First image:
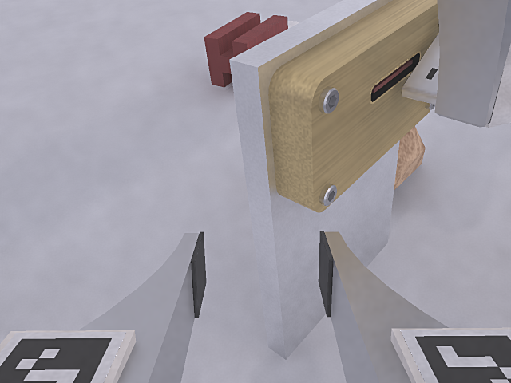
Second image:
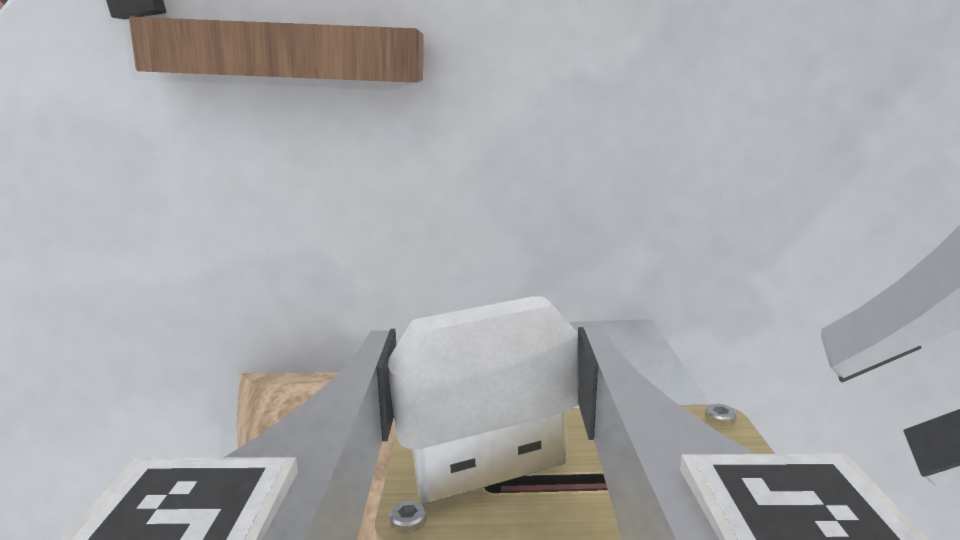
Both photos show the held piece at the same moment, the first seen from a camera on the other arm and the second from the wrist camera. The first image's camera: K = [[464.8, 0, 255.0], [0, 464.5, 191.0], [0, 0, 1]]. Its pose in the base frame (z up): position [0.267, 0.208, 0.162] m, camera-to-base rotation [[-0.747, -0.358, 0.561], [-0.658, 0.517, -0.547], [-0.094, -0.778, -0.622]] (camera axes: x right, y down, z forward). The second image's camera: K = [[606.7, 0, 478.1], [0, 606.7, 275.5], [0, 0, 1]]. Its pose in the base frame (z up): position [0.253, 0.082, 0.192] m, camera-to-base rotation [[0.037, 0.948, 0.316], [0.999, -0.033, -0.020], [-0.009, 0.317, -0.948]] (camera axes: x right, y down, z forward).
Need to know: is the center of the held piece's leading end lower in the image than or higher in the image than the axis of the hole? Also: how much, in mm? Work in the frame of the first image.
5.5 mm higher

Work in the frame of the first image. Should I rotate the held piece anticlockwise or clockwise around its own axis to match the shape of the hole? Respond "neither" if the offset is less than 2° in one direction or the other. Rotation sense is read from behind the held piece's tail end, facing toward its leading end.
Clockwise

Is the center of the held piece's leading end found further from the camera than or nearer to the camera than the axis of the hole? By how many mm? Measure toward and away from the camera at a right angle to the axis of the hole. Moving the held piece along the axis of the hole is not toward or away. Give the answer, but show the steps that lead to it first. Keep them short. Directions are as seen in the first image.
The first image: leading end at [422, 61], hole at [396, 76]
The second image: leading end at [494, 476], hole at [563, 483]
Let g be the gap along the axis, d the offset away from the first image's camera, and s the offset downward in the first image
s ≈ -5.5 mm
In the first image it looks 5.9 mm out along the axis: 0.92 g + 0.39 d + 0.01 s = 5.9
In the second image it looks -11.9 mm across the axis (right is positive): -0.95 d + 0.33 s = -11.9
Solving: g = 2.0 mm, d = 10.6 mm
=> 10.6 mm further

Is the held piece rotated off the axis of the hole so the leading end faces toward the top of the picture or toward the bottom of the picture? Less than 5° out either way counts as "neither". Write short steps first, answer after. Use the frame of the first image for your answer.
Leading end at [422, 61]
20 mm back along its center line: [493, 75]
If it were straight, that would be at [493, 76]
The difference has a component of 1.0 px toward the top of the picture
At about 3.97 px/mm, that's 1.0 / 3.97 = 0.3 mm
Its tail end leans asin(0.3 / 20) = 1° that way, so its leading end points toward the bottom of the picture
=> neither

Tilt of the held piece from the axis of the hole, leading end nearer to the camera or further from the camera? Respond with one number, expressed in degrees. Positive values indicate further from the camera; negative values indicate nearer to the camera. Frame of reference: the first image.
-2

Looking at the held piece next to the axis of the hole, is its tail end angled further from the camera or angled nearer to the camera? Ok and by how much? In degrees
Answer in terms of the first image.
2° further

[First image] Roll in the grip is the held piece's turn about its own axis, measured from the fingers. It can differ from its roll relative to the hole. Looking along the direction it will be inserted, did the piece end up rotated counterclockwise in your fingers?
Yes

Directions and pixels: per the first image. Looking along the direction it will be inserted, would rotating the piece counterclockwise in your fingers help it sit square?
No
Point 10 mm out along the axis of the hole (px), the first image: [430, 84]
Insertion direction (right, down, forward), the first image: [-0.75, -0.36, 0.56]
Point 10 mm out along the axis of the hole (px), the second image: [563, 434]
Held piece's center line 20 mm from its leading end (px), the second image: [486, 374]
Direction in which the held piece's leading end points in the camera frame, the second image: [0.07, 0.95, 0.31]
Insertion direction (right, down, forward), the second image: [0.04, 0.95, 0.32]
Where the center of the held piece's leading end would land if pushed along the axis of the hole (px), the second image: [495, 485]
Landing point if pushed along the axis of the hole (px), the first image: [416, 60]
